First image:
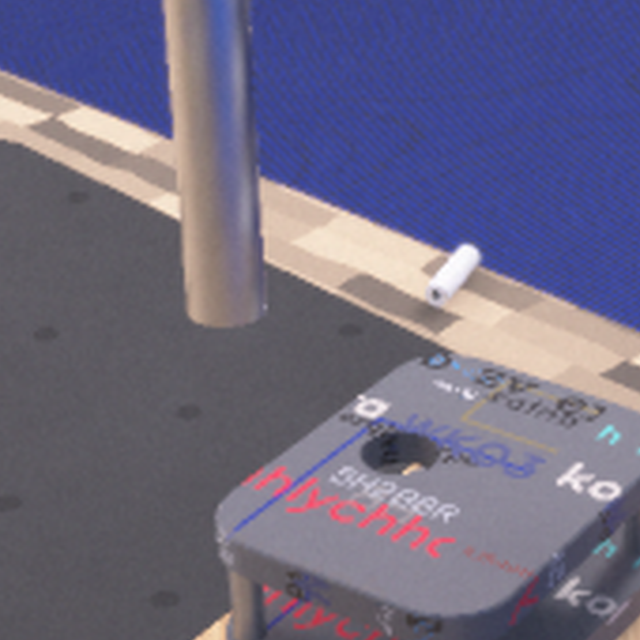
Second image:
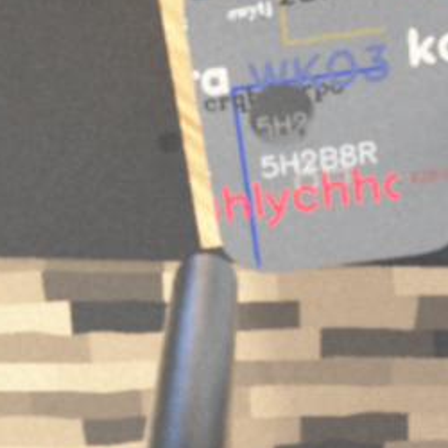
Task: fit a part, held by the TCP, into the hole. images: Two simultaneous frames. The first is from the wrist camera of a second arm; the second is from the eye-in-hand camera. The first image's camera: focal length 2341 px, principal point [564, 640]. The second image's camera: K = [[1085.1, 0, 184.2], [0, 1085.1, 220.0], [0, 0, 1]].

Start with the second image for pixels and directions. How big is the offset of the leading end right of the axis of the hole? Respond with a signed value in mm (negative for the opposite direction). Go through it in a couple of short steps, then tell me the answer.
Leading end at [205, 284], hole at [282, 115]
Gap along the axis ≈ 27.1 mm
Pushed straight in, it lands at [205, 215]
Its miss has a component of 83.7 px left
Scale that way ≈ 5.49 px/mm
Offset = 83.7 / 5.49 = 15.2 mm
=> -15.2
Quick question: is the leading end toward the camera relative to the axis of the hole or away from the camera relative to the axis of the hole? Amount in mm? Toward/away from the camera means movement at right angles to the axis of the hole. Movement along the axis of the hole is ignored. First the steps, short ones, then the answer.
The second image: leading end at [205, 284], hole at [282, 115]
The first image: leading end at [226, 310], hole at [400, 453]
Let g be the gap along the axis, d the offset away from the second image's camera, and s the offset to the right in the second image
s ≈ -15.3 mm
In the second image it looks 24.8 mm out along the axis: 0.34 g + 0.93 d + 0.11 s = 24.8
In the first image it looks 20.3 mm out along the axis: 0.84 g - 0.42 d - 0.34 s = 20.3
Solving: g = 27.2 mm, d = 18.5 mm
=> away, 18.5 mm
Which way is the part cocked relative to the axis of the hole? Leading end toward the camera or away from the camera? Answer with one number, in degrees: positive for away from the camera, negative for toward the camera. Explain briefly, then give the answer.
If it were straight, the part would be seen about 28° from end-on
It's seen about 25° from end-on
Its tail end leans 28 - 25 = 3° toward the camera, so its leading end points away from the camera
=> 3
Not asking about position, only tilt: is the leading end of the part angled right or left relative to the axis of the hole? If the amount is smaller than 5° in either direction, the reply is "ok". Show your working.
Leading end at [205, 284]
30 mm back along its center line: [195, 377]
If it were straight, that would be at [204, 387]
The difference has a component of 8.5 px left
At about 7.2 px/mm, that's 8.5 / 7.2 = 1.2 mm
Its tail end leans asin(1.2 / 30) = 2° that way, so its leading end points right
=> ok
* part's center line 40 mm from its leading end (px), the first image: [208, 27]
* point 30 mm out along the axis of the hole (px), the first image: [395, 272]
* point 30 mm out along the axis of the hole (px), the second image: [294, 181]
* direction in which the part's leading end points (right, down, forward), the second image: [0.06, -0.37, 0.93]
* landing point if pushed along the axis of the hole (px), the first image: [239, 473]
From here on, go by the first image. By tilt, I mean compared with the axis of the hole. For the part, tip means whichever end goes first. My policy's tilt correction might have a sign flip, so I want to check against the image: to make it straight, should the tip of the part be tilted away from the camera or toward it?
The tip should be tilted away from the camera.
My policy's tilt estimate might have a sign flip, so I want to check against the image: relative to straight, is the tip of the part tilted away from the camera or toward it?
The tip is tilted toward the camera.
